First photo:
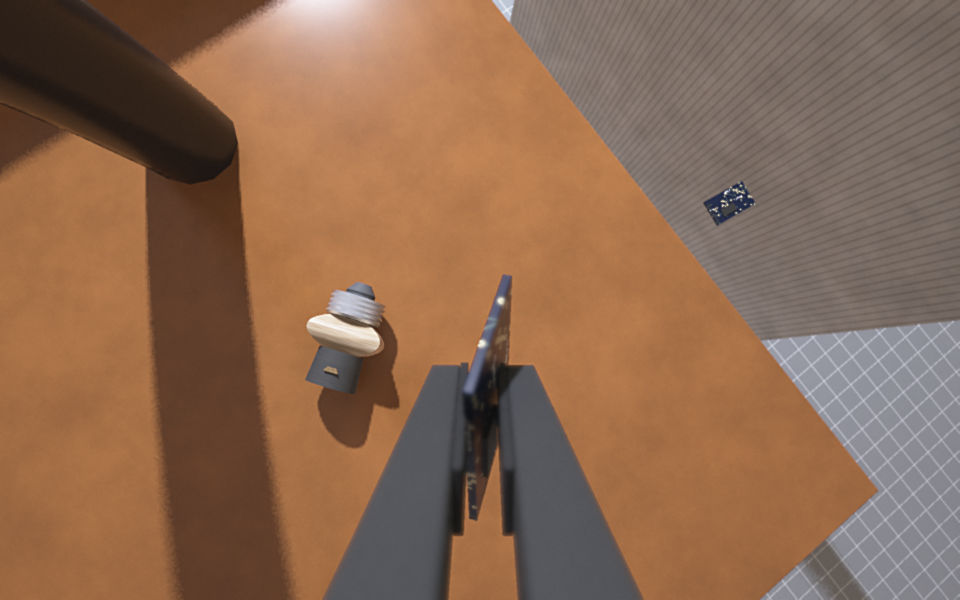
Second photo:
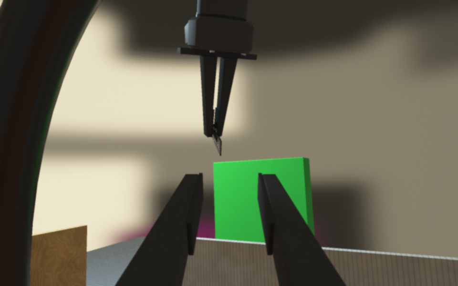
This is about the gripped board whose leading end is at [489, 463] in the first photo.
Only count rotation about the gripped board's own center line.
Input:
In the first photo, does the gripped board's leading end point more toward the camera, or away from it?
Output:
Away
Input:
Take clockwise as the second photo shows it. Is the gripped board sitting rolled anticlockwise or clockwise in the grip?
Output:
Anticlockwise
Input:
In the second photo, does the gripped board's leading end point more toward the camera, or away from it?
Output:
Toward
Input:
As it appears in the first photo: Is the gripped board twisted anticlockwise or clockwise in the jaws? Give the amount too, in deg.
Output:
15 degrees clockwise
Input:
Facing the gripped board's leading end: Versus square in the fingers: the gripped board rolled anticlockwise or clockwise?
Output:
Anticlockwise
